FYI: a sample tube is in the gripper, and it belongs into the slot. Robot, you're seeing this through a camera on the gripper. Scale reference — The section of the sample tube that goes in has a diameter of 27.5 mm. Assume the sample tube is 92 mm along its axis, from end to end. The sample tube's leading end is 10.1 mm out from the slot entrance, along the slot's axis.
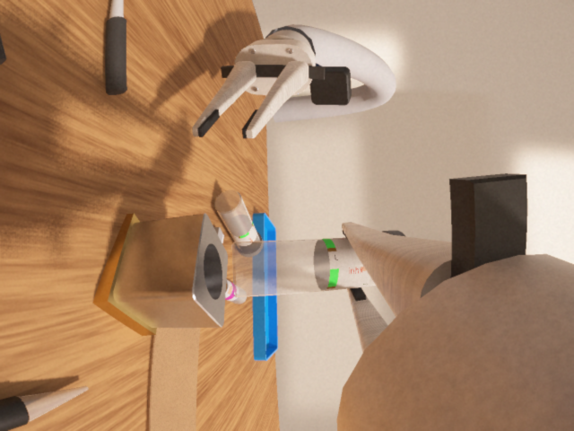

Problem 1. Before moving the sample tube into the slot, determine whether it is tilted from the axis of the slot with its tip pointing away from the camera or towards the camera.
Towards

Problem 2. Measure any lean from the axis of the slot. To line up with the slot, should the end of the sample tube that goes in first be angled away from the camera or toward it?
away

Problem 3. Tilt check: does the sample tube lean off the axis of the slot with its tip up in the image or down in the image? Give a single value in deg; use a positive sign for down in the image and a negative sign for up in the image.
-3
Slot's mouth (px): (213, 271)
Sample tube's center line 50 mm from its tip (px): (329, 264)
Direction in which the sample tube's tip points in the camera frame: [-0.98, 0.02, -0.20]
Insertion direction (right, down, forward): [-0.99, 0.12, 0.06]
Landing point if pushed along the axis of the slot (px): (213, 271)
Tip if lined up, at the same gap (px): (233, 270)
